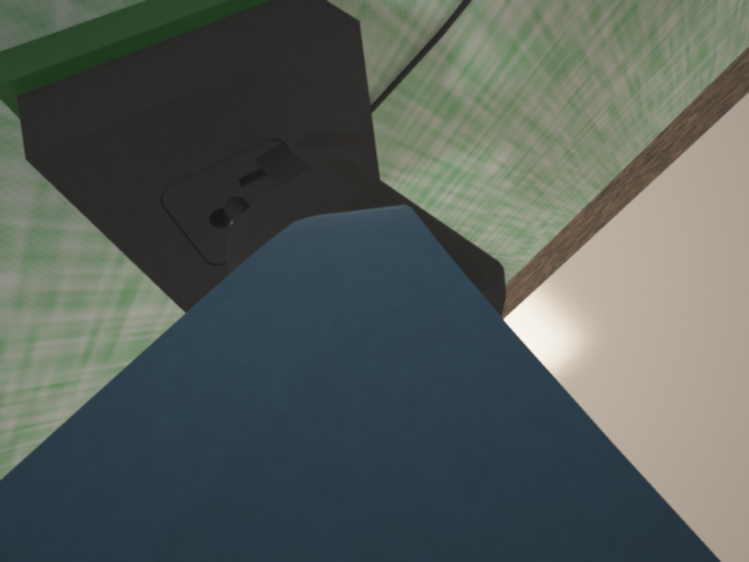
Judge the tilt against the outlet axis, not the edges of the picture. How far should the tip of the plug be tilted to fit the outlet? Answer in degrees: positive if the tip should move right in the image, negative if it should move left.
+7°
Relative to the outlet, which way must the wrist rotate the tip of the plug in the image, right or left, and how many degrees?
Right, 7 degrees
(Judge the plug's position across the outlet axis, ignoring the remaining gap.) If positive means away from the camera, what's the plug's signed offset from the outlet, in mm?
-8 mm
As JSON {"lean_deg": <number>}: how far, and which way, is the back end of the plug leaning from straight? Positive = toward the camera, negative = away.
{"lean_deg": 2}
